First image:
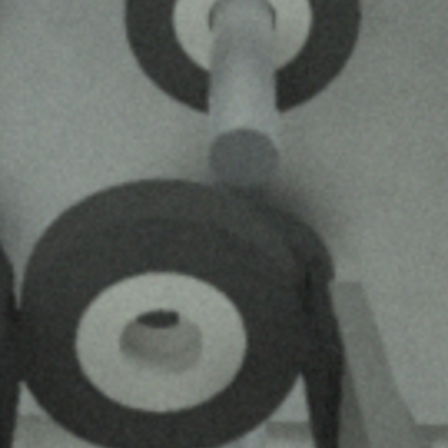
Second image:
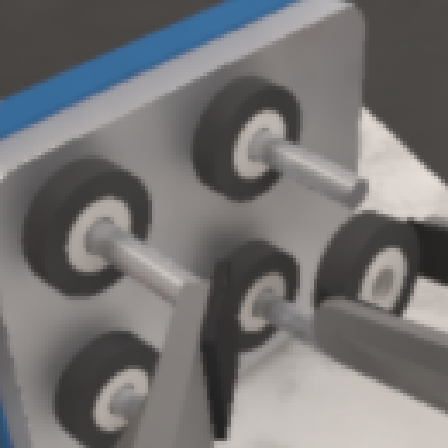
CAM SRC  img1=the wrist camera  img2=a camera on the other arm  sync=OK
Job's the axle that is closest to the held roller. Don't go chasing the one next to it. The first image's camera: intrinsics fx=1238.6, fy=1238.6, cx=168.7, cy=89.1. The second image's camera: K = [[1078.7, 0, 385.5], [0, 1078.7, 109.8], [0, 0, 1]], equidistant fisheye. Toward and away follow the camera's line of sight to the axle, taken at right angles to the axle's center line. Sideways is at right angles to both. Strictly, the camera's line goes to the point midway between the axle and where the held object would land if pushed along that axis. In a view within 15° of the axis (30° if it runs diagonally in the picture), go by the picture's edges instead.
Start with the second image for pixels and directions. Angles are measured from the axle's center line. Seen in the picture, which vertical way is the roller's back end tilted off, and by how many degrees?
Up, 7°

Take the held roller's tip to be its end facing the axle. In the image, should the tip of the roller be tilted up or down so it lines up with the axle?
up

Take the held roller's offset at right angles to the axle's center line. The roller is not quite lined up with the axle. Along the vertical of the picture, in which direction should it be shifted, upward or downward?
Upward

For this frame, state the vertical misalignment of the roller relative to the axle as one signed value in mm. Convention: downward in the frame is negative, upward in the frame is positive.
-20 mm
